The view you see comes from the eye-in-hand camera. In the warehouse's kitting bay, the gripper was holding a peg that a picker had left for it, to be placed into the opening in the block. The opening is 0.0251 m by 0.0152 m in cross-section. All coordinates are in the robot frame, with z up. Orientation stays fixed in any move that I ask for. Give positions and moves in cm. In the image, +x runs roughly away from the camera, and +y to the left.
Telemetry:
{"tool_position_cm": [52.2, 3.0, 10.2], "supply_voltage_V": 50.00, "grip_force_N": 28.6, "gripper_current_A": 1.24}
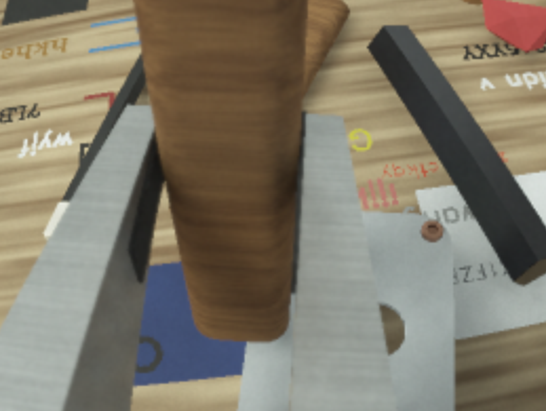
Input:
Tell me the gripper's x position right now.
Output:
52.2
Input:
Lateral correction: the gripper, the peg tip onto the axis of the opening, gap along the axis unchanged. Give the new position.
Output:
[52.4, 0.3, 10.2]
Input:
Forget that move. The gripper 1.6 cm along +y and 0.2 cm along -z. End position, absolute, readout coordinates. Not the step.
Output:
[52.2, 4.6, 10.0]
